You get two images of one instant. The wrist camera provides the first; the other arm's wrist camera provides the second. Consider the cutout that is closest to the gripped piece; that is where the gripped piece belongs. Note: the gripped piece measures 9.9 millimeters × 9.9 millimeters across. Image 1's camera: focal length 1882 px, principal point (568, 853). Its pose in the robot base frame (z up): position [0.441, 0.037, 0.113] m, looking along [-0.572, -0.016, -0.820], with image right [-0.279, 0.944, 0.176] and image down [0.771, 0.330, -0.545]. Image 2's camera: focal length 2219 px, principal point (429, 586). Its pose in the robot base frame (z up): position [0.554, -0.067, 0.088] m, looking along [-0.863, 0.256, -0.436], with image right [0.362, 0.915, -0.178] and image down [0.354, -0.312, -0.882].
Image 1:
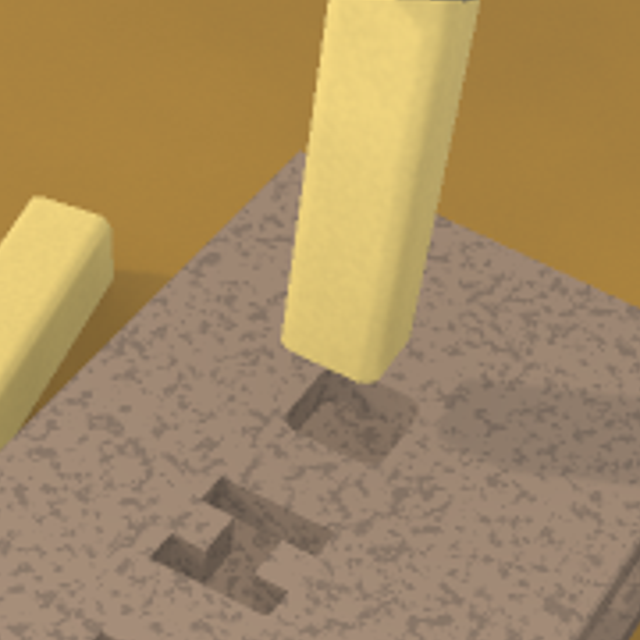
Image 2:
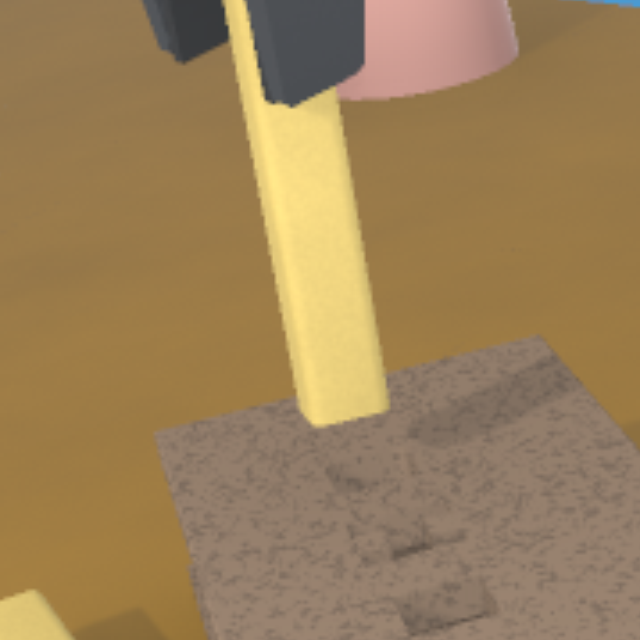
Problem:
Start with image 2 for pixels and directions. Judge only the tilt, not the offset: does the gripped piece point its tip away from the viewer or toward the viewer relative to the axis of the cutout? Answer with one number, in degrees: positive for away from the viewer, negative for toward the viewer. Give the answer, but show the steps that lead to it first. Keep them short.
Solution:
If it were straight, the gripped piece would be seen about 69° from end-on
It's seen about 72° from end-on
Its back end leans 72 - 69 = 3° away from the viewer, so its tip points toward the viewer
Answer: -3
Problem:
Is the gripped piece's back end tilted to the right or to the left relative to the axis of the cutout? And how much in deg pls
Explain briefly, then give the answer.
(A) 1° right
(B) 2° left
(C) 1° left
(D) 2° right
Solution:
Tip at (344, 407)
30 mm back along its center line: (300, 163)
If it were straight, that would be at (293, 168)
The difference has a component of 7.8 px to the right
At about 8.63 px/mm, that's 7.8 / 8.63 = 0.9 mm
Its back end leans asin(0.9 / 30) = 2° that way, so its tip points to the left
Answer: D
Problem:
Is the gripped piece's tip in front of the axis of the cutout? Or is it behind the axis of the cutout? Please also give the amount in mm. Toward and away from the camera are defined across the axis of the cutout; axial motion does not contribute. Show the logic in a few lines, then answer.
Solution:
Image 2: tip at (344, 407), cutout at (371, 469)
Image 1: tip at (346, 337), cutout at (353, 414)
Let g be the gap along the axis, d the offset away from image 2's camera, and s the offset to the right in image 2
s ≈ -1.7 mm
In image 2 it looks 8.0 mm out along the axis: 0.92 g + 0.39 d = 8.0
In image 1 it looks -1.5 mm across the axis (right is positive): 0.51 d + 0.86 s = -1.5
Solving: g = 8.7 mm, d = -0.1 mm
Answer: 0.1 mm in front
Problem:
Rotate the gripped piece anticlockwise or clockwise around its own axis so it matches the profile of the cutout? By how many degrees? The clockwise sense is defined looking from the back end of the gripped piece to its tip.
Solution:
3° clockwise
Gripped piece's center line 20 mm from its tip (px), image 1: (378, 152)
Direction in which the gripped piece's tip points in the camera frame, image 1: [-0.23, 0.56, 0.79]
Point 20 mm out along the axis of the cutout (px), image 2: (339, 317)
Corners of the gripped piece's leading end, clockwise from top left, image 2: (296, 406), (373, 388), (393, 409), (314, 428)
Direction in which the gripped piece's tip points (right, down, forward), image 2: [0.15, 0.91, 0.39]
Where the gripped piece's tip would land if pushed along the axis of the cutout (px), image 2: (358, 472)
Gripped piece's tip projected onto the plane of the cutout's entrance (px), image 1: (339, 405)
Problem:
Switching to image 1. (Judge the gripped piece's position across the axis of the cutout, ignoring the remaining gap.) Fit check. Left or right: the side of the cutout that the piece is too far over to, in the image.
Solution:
Left
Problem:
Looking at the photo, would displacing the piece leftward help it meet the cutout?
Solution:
No
